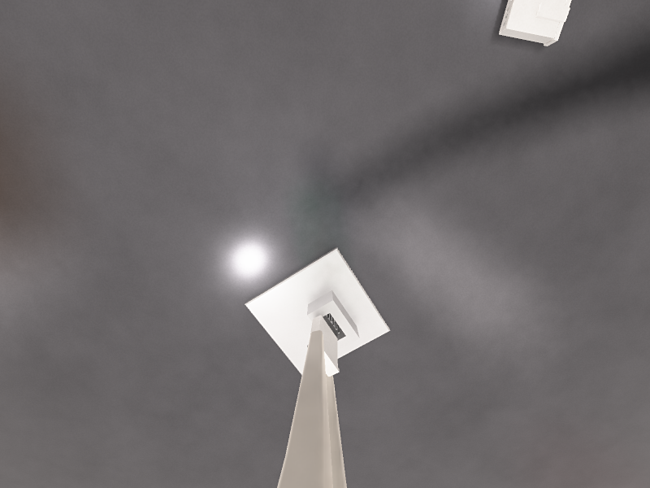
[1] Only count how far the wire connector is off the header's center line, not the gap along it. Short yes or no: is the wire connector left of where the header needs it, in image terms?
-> Yes
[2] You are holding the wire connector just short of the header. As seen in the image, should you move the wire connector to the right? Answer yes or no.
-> Yes
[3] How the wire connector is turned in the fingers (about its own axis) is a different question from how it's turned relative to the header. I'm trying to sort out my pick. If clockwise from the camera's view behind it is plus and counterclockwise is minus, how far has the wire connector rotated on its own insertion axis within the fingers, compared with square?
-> -20°
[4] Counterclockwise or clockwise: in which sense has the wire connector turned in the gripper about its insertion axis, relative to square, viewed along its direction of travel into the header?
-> Counterclockwise
